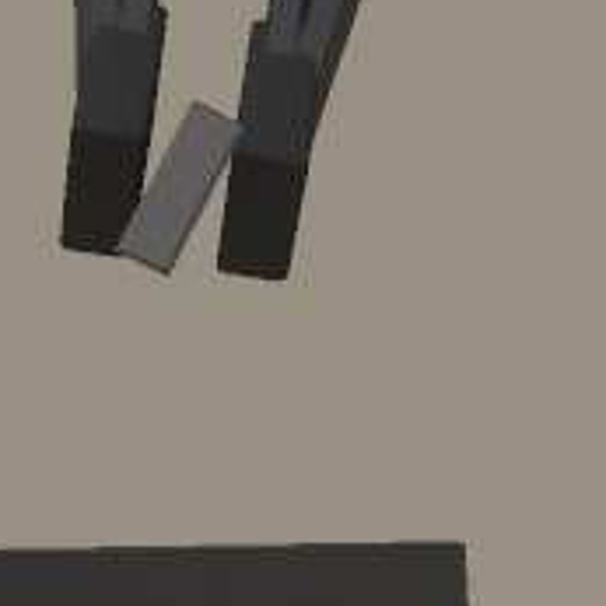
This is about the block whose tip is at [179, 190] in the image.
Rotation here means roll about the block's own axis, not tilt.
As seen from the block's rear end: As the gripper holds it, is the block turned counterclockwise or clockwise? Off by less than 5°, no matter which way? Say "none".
counterclockwise
